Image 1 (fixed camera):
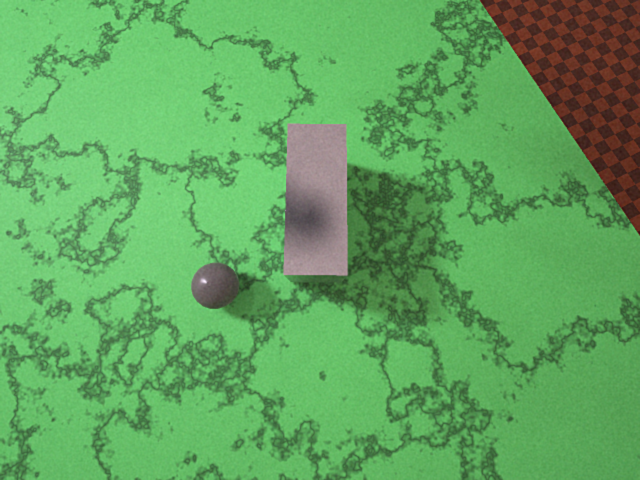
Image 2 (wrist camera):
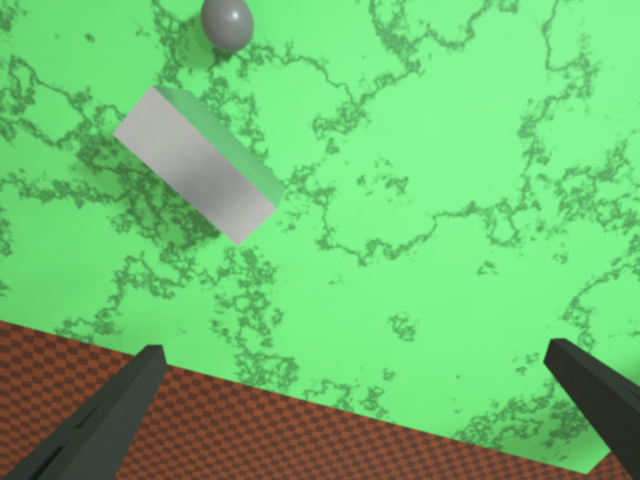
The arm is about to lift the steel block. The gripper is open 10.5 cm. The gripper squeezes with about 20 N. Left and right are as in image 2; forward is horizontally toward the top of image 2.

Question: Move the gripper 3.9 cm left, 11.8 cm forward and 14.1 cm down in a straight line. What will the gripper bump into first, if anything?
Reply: Nothing
